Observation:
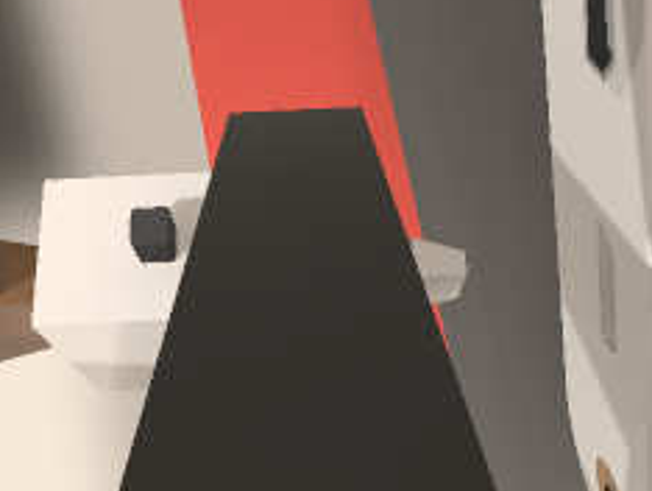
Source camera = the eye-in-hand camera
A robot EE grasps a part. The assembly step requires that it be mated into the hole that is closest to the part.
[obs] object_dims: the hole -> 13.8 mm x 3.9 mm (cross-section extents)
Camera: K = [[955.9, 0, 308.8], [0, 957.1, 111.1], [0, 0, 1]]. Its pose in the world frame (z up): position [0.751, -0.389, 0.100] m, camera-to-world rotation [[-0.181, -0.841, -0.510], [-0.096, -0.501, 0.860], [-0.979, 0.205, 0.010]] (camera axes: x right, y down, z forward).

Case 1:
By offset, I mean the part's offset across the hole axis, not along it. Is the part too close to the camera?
No.
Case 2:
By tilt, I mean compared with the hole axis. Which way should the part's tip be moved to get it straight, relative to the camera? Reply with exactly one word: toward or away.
toward
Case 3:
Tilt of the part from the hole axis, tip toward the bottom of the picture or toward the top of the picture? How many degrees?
9° down
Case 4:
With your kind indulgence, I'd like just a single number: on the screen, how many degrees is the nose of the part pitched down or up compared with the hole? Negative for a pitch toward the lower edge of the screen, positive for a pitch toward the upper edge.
-9°
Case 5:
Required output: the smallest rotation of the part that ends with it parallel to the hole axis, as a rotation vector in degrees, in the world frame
[4, -8, 0]
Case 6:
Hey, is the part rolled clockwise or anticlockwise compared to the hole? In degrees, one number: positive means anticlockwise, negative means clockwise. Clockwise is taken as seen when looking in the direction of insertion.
-32
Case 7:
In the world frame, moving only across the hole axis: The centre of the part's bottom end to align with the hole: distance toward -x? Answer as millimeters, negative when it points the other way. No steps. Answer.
-0.2
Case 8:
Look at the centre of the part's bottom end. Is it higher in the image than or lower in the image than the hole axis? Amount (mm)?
3.9 mm higher
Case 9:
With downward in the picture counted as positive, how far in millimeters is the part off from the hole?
-3.9 mm
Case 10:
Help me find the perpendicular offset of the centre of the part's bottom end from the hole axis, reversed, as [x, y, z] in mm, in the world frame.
[0.2, -5.9, 0.0]
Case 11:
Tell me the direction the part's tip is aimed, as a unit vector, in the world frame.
[-0.14, -0.07, -0.99]
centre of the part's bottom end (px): [460, 276]
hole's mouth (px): [607, 292]
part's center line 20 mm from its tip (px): [238, 287]
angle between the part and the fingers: 90°
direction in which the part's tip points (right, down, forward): [1.00, -0.05, 0.01]
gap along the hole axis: 11.3 mm
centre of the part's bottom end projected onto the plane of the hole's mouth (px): [583, 250]
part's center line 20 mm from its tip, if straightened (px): [243, 321]
